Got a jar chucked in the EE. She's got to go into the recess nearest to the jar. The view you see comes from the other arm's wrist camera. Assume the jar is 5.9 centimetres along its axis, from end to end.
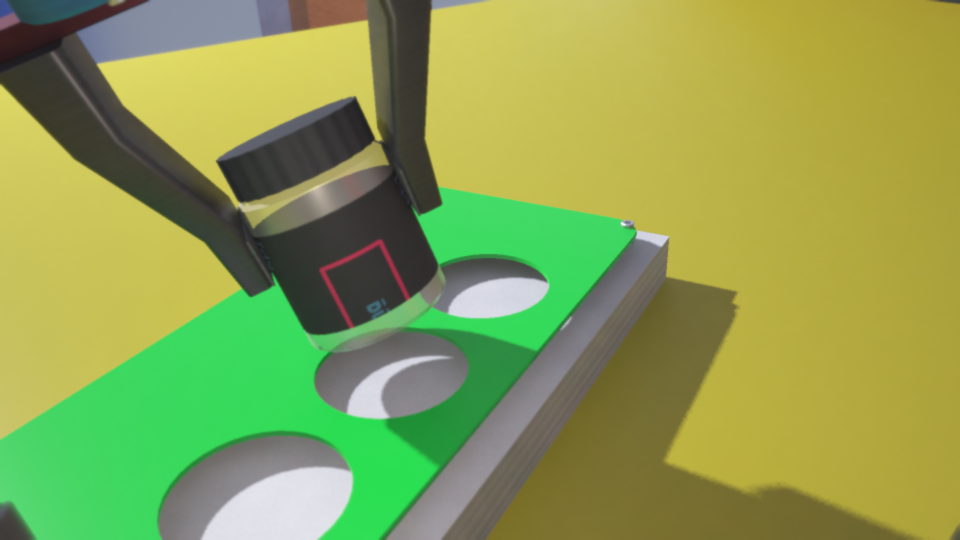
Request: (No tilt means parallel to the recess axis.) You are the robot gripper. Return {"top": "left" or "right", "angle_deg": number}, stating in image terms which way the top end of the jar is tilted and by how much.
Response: {"top": "left", "angle_deg": 19}
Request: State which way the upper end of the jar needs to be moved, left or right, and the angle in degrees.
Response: Right, 19 degrees
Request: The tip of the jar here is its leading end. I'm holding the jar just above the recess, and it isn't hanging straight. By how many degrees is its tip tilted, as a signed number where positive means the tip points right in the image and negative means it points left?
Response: 19°
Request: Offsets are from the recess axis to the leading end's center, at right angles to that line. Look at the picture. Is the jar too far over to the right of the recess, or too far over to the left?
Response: left
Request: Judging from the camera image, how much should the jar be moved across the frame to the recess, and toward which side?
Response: 1.2 mm toward the right
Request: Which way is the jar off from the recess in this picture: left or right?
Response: left
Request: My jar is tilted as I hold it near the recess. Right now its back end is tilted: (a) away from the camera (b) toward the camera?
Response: a
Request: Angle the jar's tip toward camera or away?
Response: away
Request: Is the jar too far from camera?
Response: Yes
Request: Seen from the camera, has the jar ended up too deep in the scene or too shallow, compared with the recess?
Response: Too deep
